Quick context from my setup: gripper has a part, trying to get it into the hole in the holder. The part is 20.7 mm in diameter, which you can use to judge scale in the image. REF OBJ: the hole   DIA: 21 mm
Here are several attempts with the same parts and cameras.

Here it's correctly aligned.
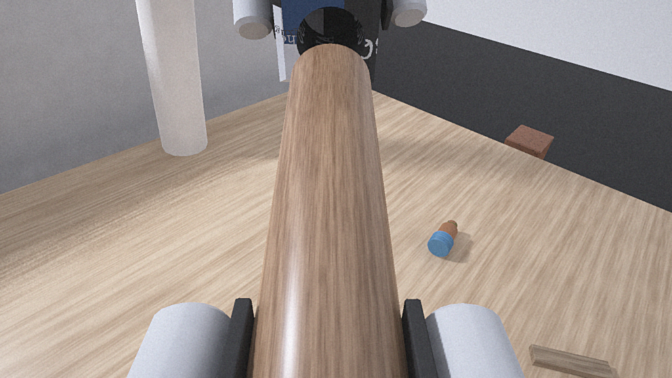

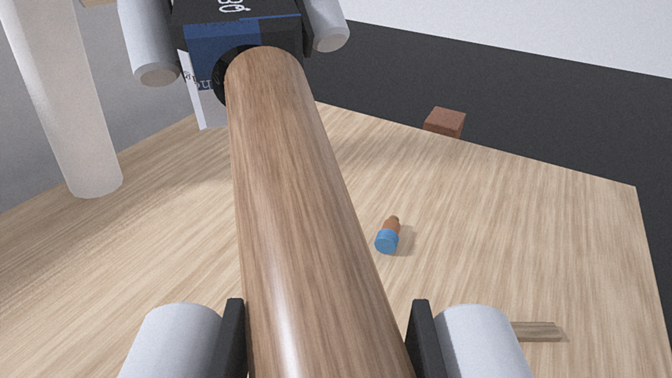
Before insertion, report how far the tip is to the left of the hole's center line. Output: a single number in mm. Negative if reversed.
-3.3
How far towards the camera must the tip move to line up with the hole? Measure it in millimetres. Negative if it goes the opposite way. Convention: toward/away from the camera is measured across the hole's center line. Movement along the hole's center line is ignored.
-1.6
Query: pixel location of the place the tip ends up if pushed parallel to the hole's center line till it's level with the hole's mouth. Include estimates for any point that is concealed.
[263, 74]
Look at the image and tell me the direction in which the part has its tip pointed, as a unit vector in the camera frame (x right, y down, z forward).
[-0.24, -0.69, 0.68]
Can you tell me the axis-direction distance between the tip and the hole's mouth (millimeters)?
5.3 mm

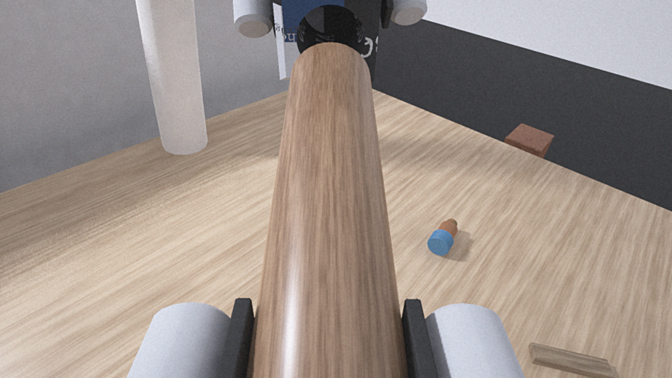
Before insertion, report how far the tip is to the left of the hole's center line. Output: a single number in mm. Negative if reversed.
0.0
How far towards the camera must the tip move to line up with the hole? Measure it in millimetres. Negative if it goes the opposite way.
-0.1
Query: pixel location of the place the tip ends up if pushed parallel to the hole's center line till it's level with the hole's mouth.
[330, 40]
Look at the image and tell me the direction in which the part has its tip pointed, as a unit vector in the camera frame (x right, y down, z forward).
[0.00, -0.72, 0.70]
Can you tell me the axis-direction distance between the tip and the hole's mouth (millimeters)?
23.7 mm

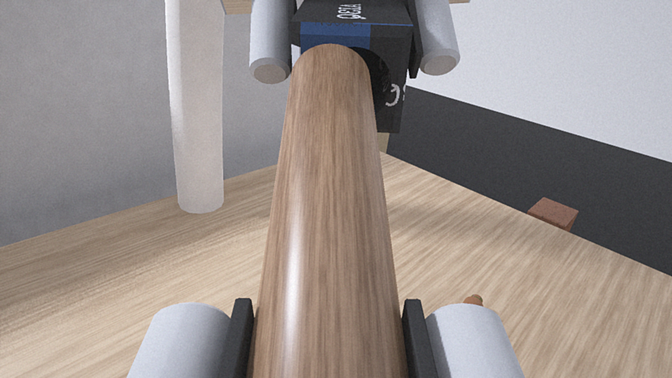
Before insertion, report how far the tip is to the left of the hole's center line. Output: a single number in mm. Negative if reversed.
6.1
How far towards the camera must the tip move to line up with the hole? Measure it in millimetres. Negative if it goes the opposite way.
-1.9
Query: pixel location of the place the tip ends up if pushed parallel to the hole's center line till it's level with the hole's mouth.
[331, 76]
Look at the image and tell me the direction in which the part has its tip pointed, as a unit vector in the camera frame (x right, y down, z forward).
[-0.01, -0.71, 0.70]
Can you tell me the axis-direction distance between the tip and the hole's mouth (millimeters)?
4.0 mm

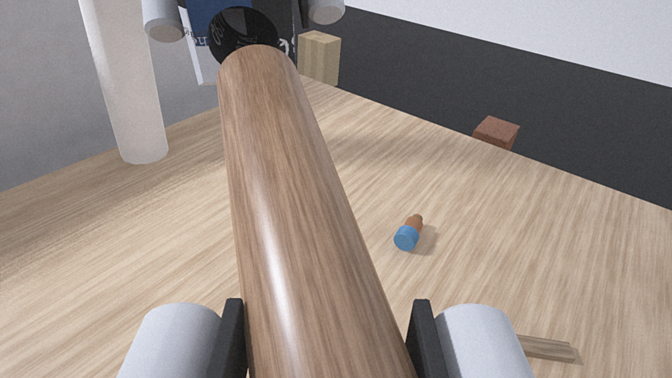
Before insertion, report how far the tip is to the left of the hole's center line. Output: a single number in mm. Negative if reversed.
-5.4
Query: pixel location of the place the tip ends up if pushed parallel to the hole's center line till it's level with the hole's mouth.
[262, 43]
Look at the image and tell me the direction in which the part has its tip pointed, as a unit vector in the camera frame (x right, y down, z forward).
[-0.26, -0.70, 0.67]
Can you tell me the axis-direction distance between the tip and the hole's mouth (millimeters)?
22.6 mm

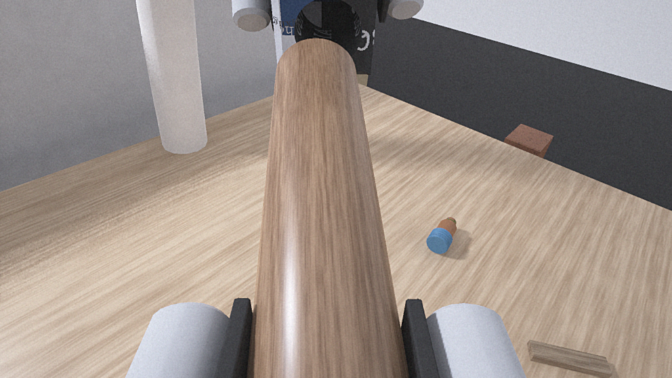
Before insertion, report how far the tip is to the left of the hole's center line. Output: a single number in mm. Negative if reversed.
2.8
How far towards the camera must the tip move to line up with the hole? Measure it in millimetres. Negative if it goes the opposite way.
-0.1
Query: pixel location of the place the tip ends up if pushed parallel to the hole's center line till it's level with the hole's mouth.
[318, 32]
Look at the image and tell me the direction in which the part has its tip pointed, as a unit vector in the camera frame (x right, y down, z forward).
[-0.06, -0.73, 0.69]
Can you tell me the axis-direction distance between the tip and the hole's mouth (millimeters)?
26.6 mm

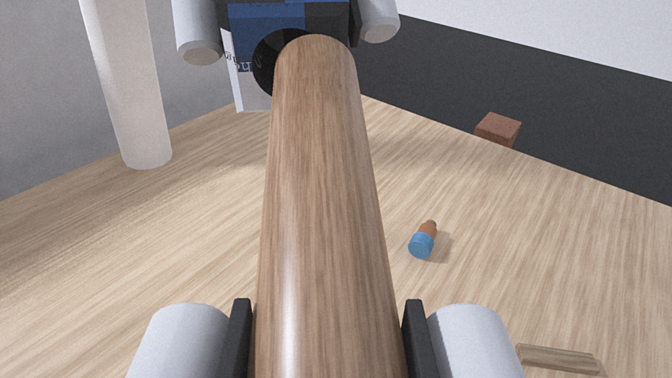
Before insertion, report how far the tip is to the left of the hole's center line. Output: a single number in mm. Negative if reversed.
-5.8
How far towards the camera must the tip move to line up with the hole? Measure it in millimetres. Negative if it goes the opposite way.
0.1
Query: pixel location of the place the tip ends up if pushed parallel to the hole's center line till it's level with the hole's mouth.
[314, 67]
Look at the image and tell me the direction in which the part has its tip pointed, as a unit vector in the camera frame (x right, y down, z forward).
[-0.06, -0.74, 0.67]
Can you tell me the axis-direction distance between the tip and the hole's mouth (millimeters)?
3.1 mm

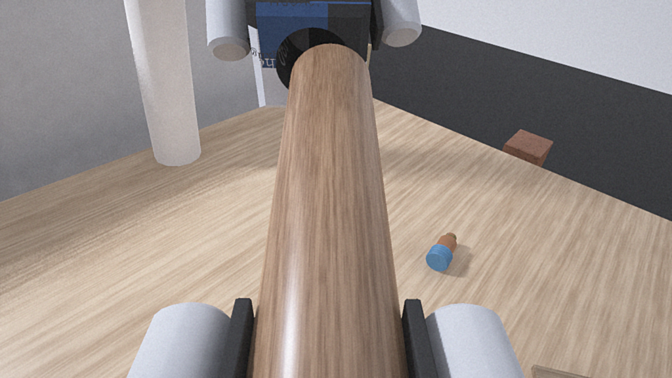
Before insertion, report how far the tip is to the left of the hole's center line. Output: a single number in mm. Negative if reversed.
-4.5
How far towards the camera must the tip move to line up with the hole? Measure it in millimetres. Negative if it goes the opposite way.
0.7
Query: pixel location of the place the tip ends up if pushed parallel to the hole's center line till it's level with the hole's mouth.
[330, 69]
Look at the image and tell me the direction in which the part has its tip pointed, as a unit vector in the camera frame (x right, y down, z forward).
[-0.01, -0.71, 0.70]
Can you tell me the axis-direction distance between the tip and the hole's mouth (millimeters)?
6.8 mm
